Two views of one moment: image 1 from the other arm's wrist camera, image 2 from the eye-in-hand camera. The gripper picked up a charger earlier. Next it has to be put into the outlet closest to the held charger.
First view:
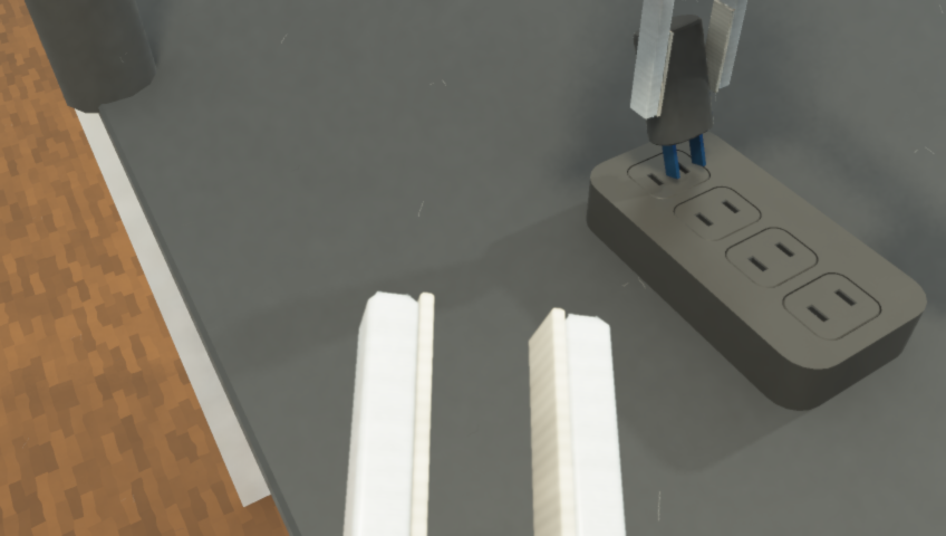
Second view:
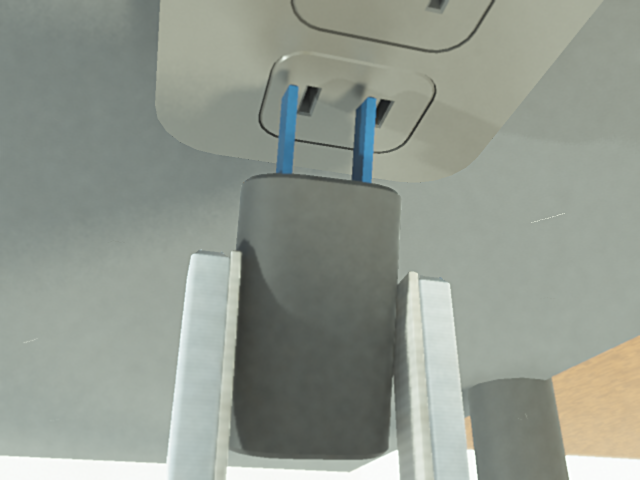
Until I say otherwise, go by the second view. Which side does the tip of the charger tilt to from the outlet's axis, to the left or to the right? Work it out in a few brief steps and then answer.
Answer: Tip at [328, 96]
50 mm back along its center line: [307, 413]
If it were straight, that would be at [331, 406]
The difference has a component of 28.9 px to the left
At about 7.26 px/mm, that's 28.9 / 7.26 = 4.0 mm
Its tail end leans asin(4.0 / 50) = 5° that way, so its tip points to the right
Answer: right

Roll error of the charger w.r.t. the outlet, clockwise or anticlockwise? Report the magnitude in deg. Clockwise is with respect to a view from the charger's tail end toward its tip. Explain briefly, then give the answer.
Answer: Across its tip, its midline runs from [285, 89] to [370, 102]
Matched to the outlet, that would run from [285, 89] to [370, 102]
So it's rolled about 0°
Answer: 0°

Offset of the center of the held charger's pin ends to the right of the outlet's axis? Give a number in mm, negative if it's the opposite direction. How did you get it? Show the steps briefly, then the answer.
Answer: Tip at [328, 96], outlet at [344, 107]
Gap along the axis ≈ 2.4 mm
Pushed straight in, it lands at [328, 85]
Its miss has a component of 16.0 px to the left
Scale that way ≈ 5.98 px/mm
Offset = 16.0 / 5.98 = 2.7 mm
Answer: -2.7

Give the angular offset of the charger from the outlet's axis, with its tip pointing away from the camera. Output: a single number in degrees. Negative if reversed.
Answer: -21

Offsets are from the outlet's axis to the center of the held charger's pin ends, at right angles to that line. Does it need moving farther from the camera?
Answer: Yes.
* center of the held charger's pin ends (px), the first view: [686, 171]
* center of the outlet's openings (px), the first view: [668, 173]
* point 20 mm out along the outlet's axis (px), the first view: [676, 130]
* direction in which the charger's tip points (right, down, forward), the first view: [0.23, 0.86, 0.45]
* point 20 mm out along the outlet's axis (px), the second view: [347, 207]
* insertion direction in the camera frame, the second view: [0.00, -0.88, 0.48]
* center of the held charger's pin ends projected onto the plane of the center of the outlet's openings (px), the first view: [685, 176]

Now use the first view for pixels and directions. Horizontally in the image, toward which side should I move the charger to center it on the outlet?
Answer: The left.

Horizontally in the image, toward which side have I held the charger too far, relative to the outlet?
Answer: The right.
